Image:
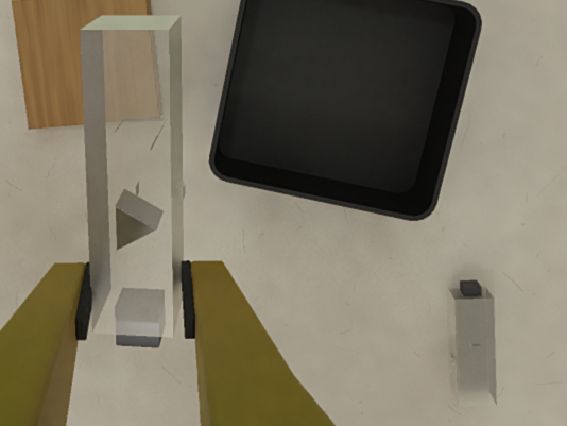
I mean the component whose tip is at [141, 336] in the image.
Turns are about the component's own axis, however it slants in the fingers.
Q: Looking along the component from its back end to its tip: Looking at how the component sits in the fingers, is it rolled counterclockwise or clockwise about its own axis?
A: clockwise

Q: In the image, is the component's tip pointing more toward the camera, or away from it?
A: away

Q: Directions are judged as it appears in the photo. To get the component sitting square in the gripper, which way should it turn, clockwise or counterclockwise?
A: counterclockwise

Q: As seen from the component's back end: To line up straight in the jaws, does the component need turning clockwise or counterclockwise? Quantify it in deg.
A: counterclockwise, 8°
